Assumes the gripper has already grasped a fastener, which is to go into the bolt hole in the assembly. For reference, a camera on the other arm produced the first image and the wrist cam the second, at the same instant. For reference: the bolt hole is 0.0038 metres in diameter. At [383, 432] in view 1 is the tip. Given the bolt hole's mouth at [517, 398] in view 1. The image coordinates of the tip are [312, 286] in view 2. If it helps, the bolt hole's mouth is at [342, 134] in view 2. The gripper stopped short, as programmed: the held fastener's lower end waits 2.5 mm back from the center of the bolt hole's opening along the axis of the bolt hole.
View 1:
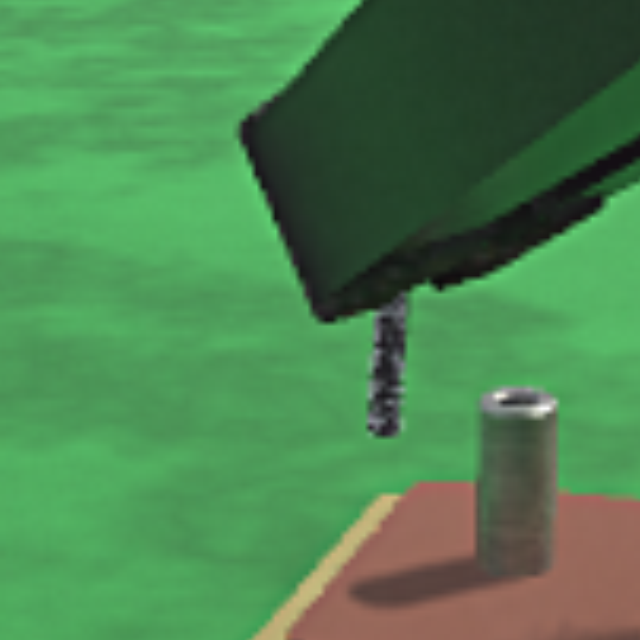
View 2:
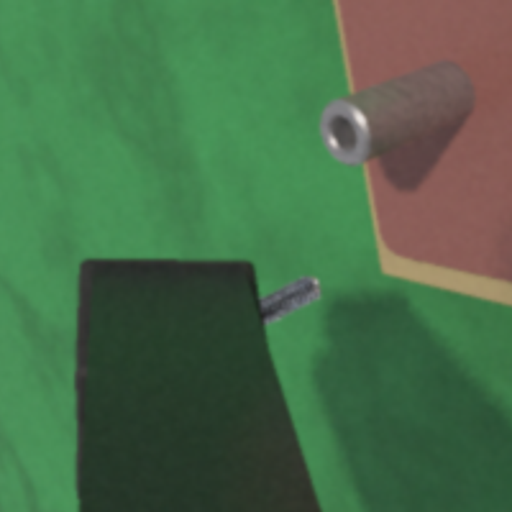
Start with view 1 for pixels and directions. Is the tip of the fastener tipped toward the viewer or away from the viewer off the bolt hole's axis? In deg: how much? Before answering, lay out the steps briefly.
Tip at [383, 432]
10 mm back along its center line: [390, 318]
If it were straight, that would be at [381, 318]
The difference has a component of 0.1 px toward the viewer
At about 3.57 px/mm, that's 0.1 / 3.57 = 0.0 mm
Its tail end leans asin(0.0 / 10) = 0° that way
So: 0°
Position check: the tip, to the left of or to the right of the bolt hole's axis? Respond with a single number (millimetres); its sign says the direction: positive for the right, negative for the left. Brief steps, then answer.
Tip at [383, 432], bolt hole at [517, 398]
Gap along the axis ≈ 2.5 mm
Pushed straight in, it lands at [383, 459]
Its miss has a component of 133.9 px to the left
Scale that way ≈ 11.44 px/mm
Offset = 133.9 / 11.44 = 11.7 mm
So: -11.7
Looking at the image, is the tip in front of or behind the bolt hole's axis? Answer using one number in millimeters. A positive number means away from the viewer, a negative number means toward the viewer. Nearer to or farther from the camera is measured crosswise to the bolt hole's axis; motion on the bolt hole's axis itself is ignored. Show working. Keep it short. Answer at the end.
View 1: tip at [383, 432], bolt hole at [517, 398]
View 2: tip at [312, 286], bolt hole at [342, 134]
Let g be the gap along the axis, d the offset away from view 1's camera, and s the offset to the right in view 1
s ≈ -11.7 mm
In view 1 it looks -2.9 mm out along the axis: 0.94 g + 0.33 d + 0.01 s = -2.9
In view 2 it looks 15.1 mm across the axis (down is positive): -1.0 d + 0.03 s = 15.1
Solving: g = 2.5 mm, d = -15.5 mm
So: -15.5
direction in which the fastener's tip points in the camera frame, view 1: [-0.04, 0.97, 0.25]
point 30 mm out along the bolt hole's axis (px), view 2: [101, 229]
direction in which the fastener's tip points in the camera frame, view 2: [0.82, -0.31, 0.48]
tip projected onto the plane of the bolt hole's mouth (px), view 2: [328, 279]
